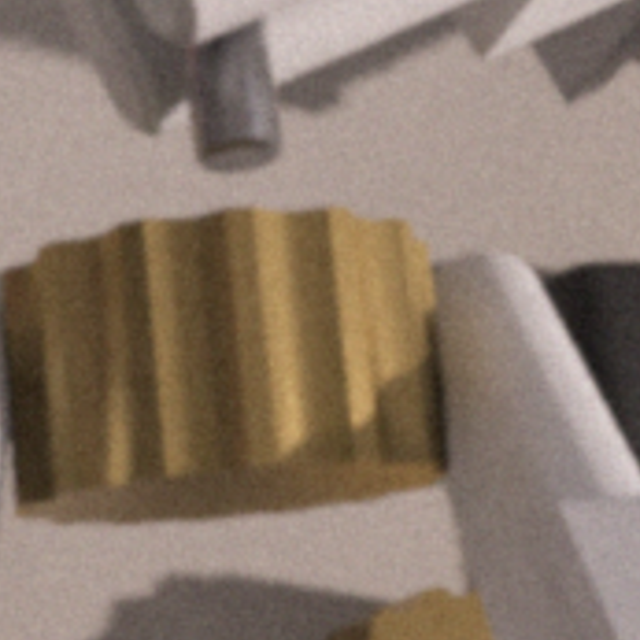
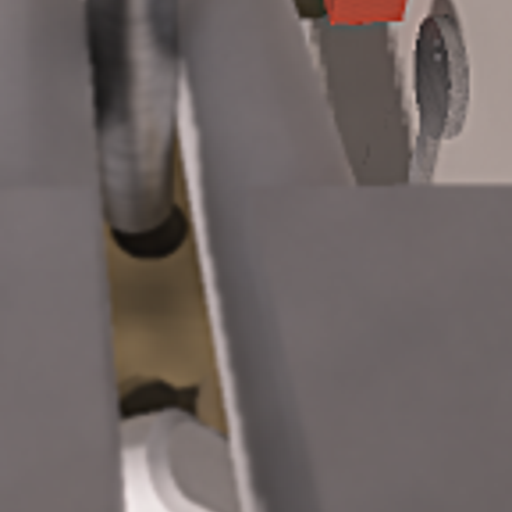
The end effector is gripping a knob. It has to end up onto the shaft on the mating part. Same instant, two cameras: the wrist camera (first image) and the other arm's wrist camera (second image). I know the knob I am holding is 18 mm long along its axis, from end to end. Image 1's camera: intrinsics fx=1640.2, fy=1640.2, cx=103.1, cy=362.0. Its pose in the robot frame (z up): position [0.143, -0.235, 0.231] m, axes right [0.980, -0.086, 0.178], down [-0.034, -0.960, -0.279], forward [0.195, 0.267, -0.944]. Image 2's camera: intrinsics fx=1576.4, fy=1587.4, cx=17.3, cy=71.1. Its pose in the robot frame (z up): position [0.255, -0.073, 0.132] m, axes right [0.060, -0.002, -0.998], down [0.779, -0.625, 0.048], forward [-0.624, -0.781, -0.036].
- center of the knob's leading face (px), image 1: [210, 270]
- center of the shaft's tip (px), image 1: [239, 160]
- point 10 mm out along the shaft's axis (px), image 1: [255, 285]
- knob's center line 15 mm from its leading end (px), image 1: [229, 463]
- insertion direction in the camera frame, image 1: [-0.10, -0.97, 0.21]
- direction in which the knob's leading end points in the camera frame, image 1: [-0.08, -0.98, 0.20]
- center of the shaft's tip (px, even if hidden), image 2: [134, 202]
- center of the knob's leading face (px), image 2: [149, 226]
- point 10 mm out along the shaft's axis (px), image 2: [134, 266]
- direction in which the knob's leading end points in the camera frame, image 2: [-0.07, -0.63, -0.78]
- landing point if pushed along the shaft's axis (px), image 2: [149, 173]
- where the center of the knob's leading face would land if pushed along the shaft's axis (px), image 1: [197, 169]

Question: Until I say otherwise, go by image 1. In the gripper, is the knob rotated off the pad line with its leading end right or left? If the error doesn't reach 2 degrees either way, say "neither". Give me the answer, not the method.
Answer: left

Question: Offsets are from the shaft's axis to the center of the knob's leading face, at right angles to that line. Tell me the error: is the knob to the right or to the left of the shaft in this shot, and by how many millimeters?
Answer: To the left, 3 millimeters

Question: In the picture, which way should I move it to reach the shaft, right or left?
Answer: right

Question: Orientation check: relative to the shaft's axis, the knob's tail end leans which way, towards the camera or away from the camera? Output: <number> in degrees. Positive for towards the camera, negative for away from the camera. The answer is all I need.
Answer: 0

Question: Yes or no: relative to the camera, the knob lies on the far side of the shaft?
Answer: Yes

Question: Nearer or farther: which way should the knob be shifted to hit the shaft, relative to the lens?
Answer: Nearer
